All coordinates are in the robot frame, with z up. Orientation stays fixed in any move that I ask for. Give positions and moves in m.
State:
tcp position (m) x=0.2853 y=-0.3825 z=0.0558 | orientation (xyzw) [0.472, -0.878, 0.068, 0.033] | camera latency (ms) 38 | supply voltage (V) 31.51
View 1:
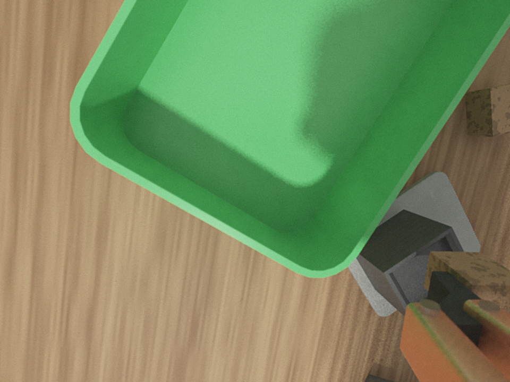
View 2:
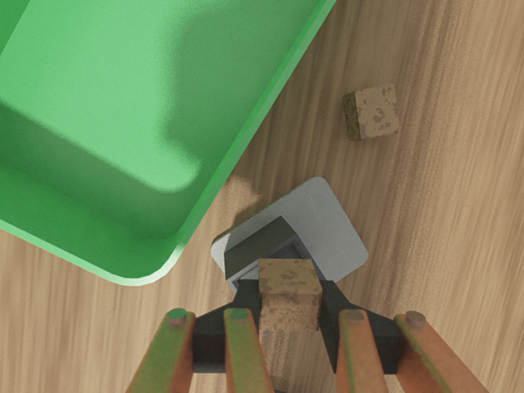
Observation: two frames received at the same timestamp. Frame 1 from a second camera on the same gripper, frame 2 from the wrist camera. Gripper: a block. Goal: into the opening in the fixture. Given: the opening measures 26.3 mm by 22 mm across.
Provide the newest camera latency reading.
38 ms
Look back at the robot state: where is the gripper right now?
x=0.2853 y=-0.3825 z=0.0558
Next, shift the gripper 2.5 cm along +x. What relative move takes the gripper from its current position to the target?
x=0.0250 y=0.0000 z=0.0000
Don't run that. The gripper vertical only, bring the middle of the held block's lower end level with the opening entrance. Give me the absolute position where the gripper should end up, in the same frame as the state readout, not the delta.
x=0.2853 y=-0.3825 z=0.0467
